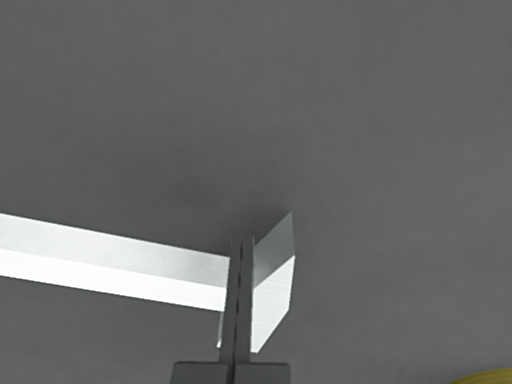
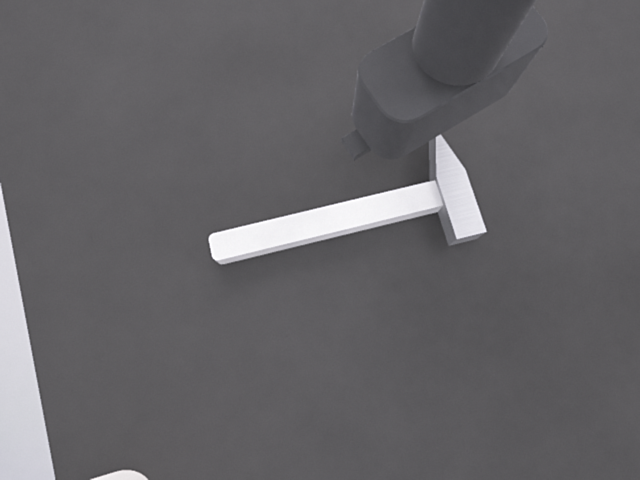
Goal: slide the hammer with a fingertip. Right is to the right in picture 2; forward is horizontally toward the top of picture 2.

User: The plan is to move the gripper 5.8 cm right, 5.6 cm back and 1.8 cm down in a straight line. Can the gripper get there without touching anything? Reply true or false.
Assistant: false
